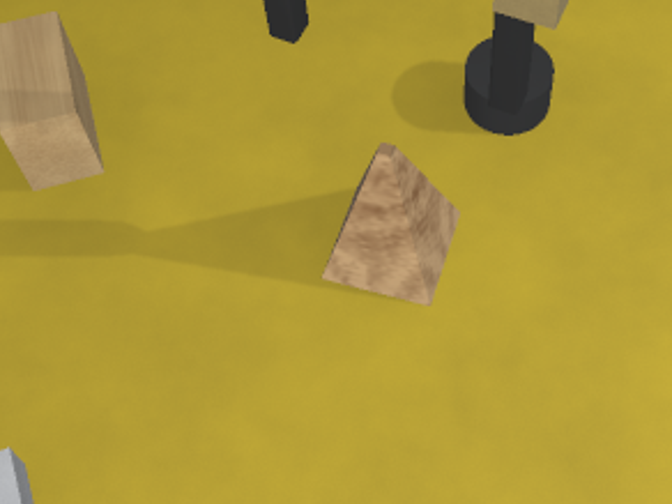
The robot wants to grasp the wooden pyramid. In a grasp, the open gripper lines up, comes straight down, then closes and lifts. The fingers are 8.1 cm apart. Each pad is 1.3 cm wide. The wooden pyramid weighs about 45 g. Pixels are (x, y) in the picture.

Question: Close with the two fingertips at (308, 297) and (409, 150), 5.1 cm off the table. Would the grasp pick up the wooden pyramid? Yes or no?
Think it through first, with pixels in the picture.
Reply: Way in: clear.
The fingers overlap it by 2.6 cm from their tips.
Width at the pads: 2.1 cm
Once gripped, the pads press on it about 20° from head-on.
Weight: about 45 g
Center of mass: (390, 220), 0.1 cm horizontally from the middle of where it's gripped
The pads can hold that.
Answer: Yes
